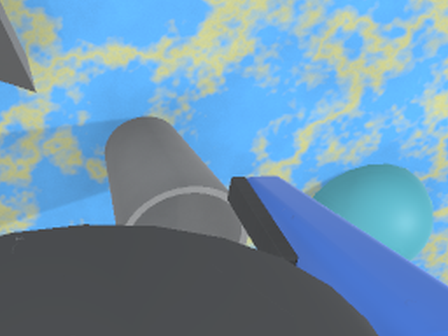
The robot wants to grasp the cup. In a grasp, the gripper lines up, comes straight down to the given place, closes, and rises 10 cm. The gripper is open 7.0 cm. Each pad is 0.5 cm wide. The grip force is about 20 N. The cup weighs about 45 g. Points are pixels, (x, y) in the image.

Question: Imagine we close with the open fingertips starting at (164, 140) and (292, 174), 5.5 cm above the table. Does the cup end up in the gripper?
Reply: No
